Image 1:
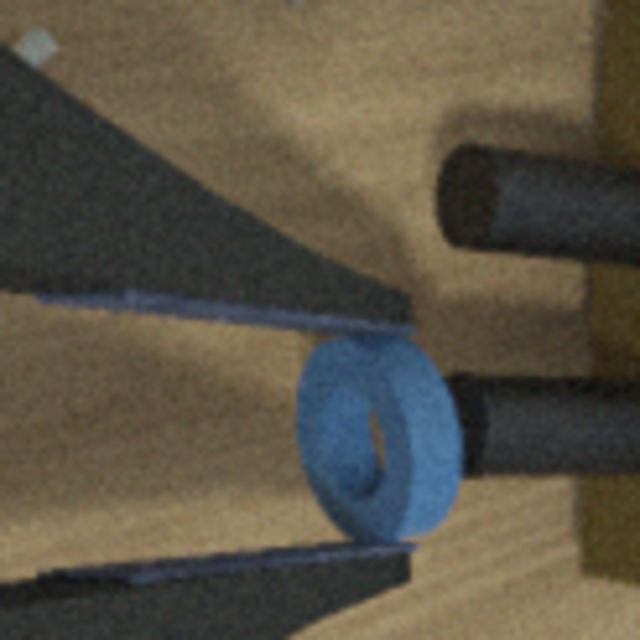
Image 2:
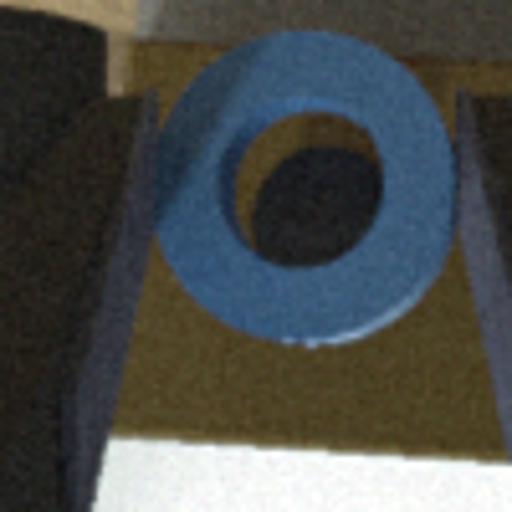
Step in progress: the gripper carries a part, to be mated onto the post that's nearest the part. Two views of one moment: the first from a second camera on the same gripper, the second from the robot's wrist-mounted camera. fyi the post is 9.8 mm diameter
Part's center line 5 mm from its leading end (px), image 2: (300, 182)
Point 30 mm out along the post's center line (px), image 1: (140, 421)
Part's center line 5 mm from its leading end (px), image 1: (353, 443)
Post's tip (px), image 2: (326, 219)
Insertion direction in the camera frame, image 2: [0.00, 0.29, 0.96]
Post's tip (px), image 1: (456, 425)
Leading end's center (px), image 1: (402, 434)
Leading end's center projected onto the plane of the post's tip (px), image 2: (314, 198)

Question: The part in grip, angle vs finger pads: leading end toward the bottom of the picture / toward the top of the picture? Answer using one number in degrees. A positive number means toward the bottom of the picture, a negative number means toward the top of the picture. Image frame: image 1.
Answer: -10
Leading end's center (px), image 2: (314, 191)

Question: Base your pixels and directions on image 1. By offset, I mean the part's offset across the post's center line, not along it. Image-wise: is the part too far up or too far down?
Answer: Too far down

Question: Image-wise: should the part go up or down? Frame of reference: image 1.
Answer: Up
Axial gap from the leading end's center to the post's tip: 4.8 mm
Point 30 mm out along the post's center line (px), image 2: (332, 170)

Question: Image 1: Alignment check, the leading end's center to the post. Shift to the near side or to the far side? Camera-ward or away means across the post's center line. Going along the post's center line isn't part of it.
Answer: Near side

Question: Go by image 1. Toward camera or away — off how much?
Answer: 1.4 mm away from the camera.
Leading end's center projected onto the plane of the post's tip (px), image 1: (447, 434)

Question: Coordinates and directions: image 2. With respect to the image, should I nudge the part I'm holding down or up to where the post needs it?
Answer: down

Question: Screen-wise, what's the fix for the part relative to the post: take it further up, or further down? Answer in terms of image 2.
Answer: Take it further down on the screen.
